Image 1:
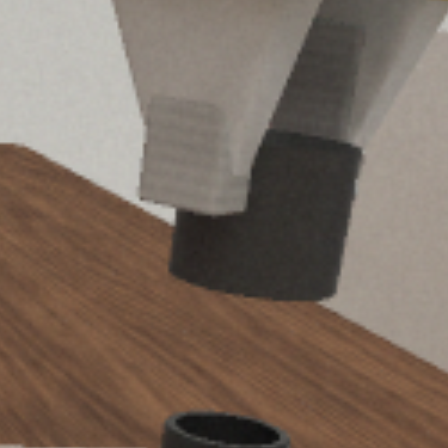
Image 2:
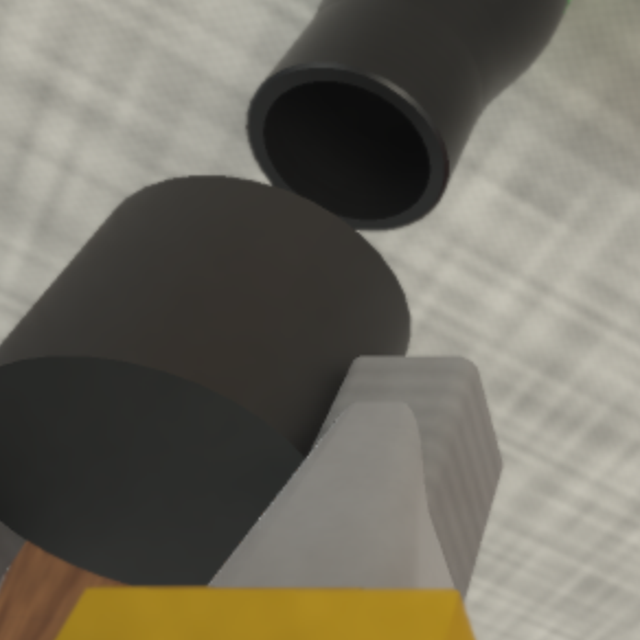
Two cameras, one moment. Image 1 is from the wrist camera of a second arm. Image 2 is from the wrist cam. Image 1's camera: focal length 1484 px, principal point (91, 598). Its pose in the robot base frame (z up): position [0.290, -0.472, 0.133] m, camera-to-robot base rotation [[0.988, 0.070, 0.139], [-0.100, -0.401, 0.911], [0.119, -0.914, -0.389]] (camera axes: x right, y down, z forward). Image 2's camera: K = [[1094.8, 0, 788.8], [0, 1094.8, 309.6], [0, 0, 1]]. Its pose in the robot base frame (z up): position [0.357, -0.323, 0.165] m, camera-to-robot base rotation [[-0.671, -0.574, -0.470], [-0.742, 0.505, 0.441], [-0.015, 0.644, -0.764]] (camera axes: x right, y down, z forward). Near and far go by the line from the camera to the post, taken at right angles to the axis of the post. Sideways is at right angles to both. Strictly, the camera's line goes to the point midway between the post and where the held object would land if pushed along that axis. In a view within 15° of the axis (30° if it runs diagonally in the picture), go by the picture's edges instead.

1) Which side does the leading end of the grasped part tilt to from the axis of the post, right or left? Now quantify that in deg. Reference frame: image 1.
0°
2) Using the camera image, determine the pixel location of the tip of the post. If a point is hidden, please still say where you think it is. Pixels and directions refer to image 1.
(227, 429)
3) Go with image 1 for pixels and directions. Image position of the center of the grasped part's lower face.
(251, 281)
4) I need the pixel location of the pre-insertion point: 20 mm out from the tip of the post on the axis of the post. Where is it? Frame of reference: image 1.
(247, 305)
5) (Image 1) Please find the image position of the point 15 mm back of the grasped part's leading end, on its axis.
(267, 182)
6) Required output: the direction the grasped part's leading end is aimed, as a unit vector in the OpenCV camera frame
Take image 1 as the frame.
[-0.12, 0.91, 0.39]
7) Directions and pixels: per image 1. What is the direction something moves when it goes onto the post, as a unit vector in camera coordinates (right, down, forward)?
[-0.12, 0.91, 0.39]
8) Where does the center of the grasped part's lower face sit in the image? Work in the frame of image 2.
(260, 298)
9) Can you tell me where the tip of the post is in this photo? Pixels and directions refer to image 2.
(347, 153)
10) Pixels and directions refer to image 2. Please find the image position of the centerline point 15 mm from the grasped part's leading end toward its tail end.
(184, 423)
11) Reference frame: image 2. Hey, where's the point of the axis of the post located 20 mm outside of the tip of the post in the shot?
(275, 272)
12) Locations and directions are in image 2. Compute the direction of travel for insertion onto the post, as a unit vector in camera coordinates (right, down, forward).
[0.02, -0.64, 0.76]
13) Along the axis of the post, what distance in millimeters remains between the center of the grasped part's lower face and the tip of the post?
23.7 mm
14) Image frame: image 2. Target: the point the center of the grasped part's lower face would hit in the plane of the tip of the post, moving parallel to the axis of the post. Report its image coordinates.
(347, 153)
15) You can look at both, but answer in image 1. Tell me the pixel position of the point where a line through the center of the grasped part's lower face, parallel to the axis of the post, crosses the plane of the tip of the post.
(227, 429)
